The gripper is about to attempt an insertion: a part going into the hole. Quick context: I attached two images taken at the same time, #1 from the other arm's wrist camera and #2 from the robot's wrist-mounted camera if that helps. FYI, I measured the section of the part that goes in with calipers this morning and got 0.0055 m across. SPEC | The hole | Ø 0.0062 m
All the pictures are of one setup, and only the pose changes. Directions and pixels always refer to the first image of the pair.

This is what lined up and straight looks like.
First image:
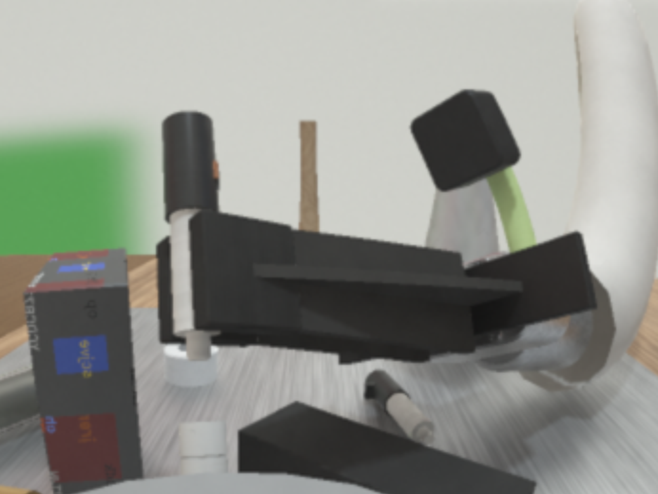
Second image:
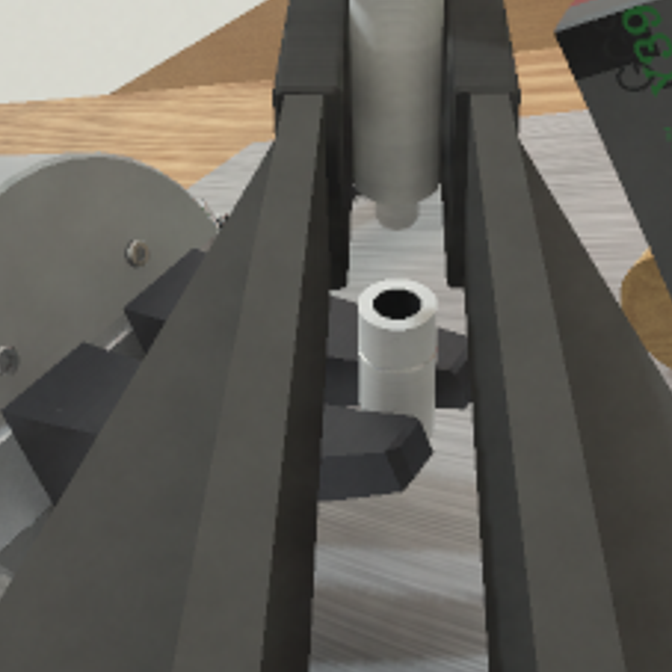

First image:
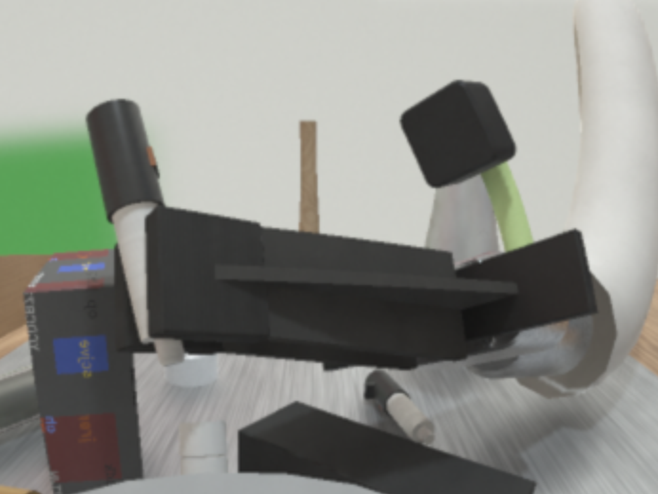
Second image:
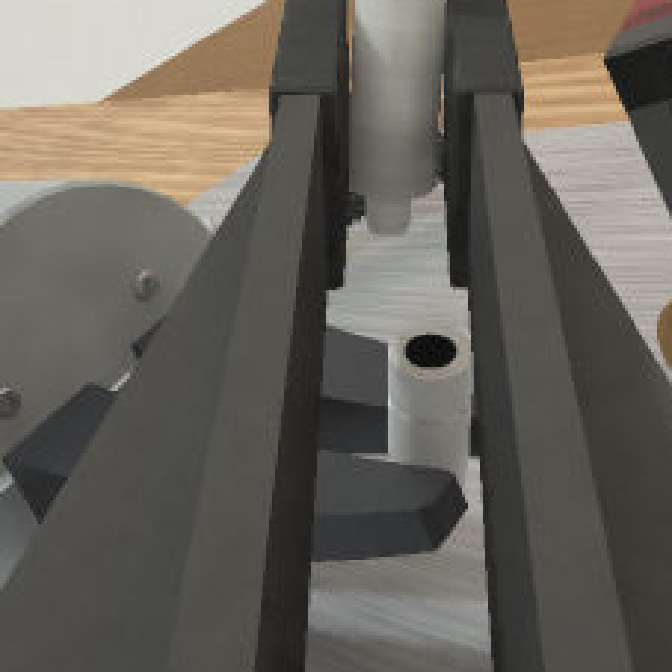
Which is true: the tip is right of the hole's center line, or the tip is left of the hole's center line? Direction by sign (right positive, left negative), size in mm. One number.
-6
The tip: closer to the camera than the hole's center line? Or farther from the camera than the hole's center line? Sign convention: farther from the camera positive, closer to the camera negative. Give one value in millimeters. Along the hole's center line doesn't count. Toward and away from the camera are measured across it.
-9
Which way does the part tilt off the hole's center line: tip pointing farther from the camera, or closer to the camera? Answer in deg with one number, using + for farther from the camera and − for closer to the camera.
2

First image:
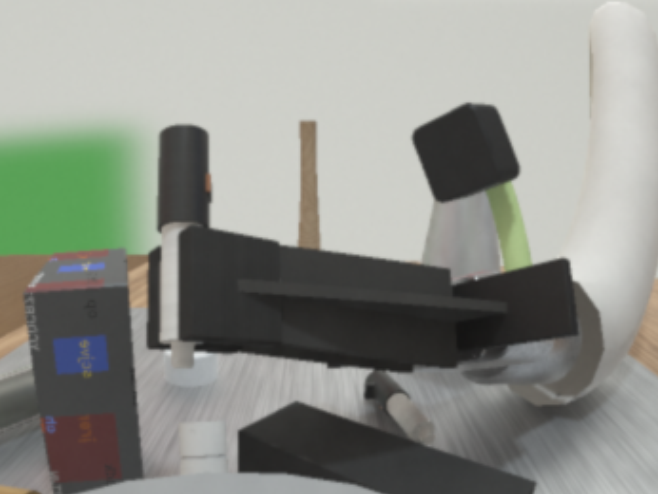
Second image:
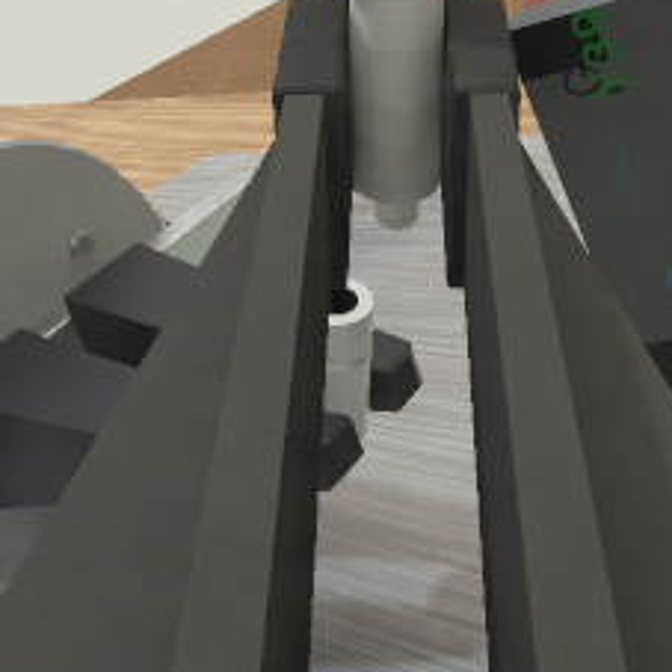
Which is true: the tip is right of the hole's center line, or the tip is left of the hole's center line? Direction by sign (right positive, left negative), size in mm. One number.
-4
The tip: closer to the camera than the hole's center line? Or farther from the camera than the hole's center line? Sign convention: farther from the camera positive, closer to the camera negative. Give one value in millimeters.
6
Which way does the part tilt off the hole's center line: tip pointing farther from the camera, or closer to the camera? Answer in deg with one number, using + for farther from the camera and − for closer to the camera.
2

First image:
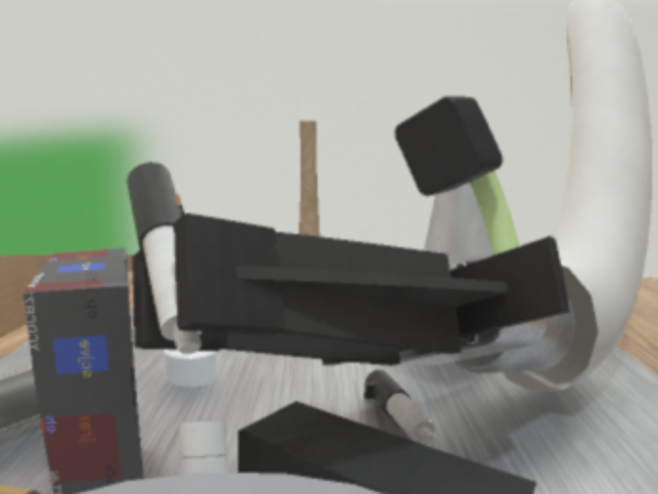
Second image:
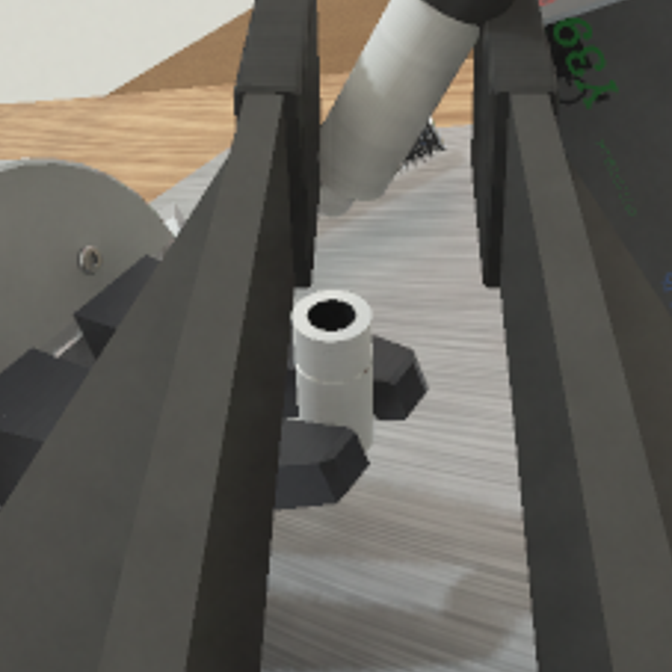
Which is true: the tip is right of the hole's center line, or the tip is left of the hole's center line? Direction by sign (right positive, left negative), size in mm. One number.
-2
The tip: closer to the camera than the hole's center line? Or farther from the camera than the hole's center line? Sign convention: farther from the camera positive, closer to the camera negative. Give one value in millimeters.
-1
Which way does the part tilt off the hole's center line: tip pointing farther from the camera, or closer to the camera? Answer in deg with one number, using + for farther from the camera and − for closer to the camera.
-24

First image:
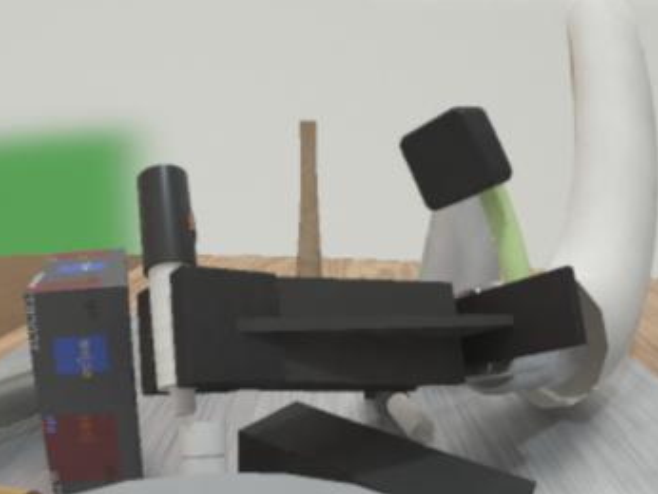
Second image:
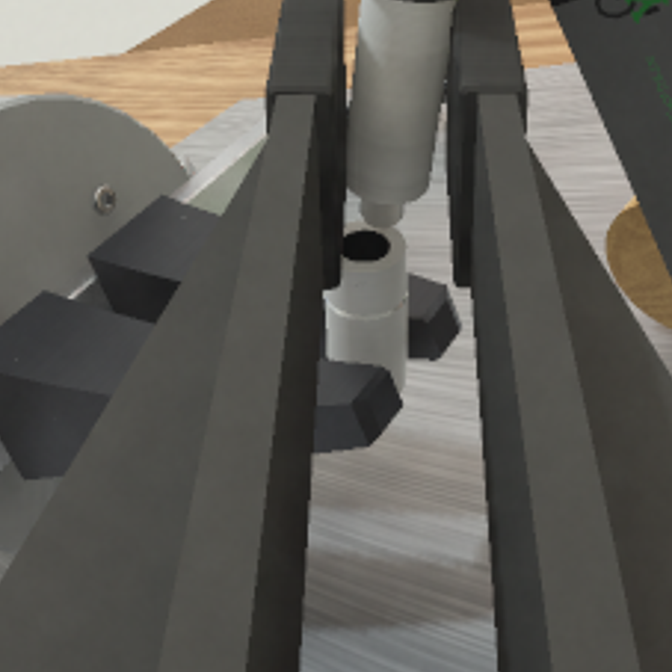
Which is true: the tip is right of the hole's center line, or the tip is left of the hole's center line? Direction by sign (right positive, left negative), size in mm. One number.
-4
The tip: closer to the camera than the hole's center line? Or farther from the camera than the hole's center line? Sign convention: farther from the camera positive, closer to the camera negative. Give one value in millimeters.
0
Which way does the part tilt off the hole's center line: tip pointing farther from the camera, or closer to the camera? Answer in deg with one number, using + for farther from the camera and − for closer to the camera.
-6

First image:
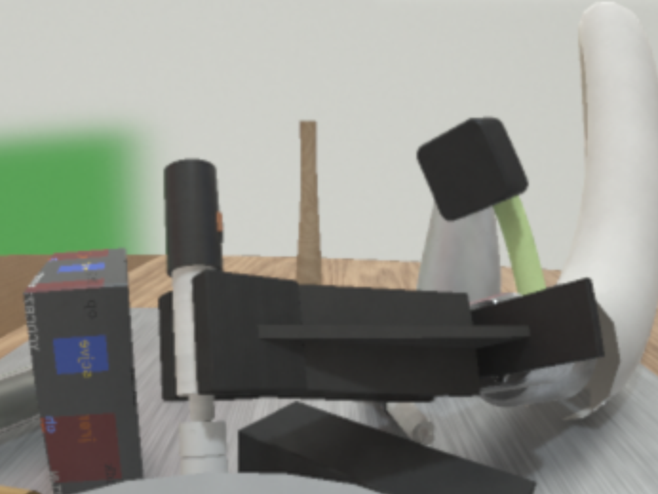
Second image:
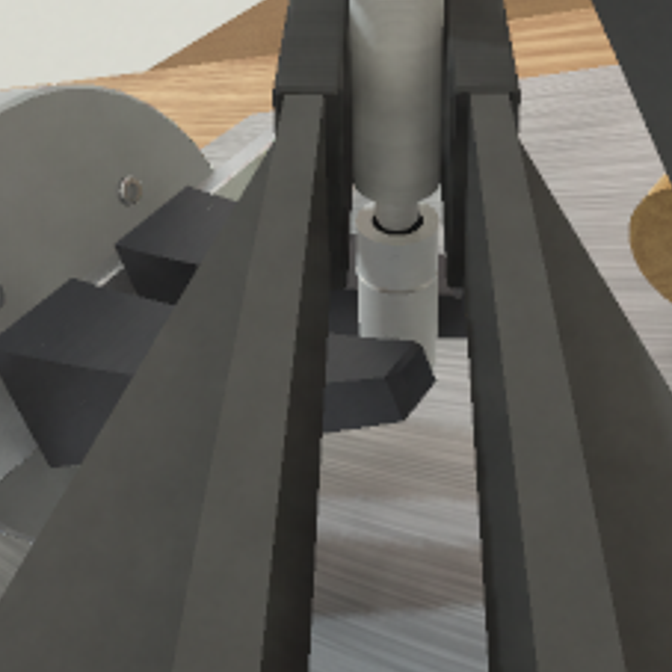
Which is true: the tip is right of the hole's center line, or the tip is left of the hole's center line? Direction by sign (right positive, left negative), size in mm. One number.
0
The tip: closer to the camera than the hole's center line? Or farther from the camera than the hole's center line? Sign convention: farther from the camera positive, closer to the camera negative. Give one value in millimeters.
0
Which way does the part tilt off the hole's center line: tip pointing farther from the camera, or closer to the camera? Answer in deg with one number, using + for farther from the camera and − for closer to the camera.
0
